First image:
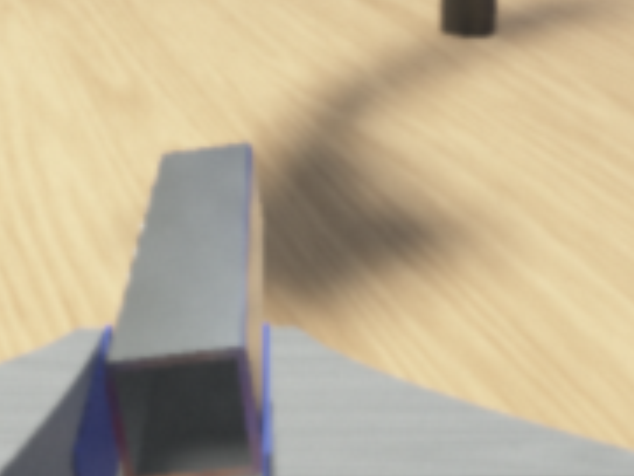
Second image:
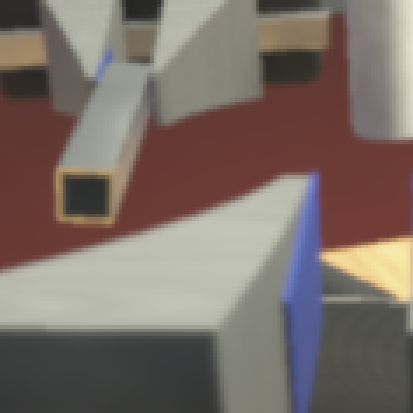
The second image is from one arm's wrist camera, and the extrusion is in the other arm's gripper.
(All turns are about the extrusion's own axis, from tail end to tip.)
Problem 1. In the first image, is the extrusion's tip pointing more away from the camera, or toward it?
Away
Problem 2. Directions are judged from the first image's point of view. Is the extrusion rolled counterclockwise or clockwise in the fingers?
Counterclockwise
